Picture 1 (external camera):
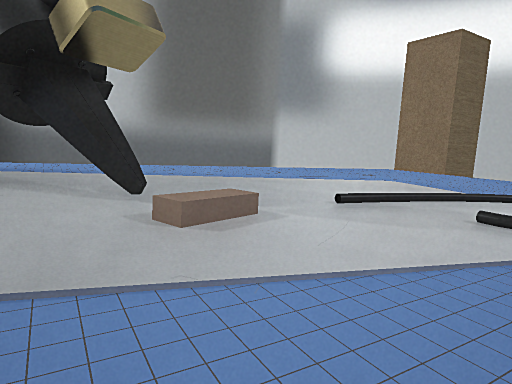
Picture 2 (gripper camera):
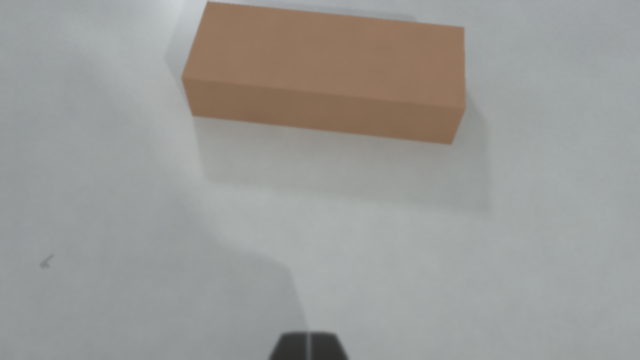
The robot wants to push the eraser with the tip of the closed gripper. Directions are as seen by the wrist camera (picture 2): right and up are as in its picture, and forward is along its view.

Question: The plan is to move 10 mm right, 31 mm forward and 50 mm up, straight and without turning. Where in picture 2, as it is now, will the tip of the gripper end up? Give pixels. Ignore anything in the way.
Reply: (360, 48)

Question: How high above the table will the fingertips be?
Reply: 7 mm

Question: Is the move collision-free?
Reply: No
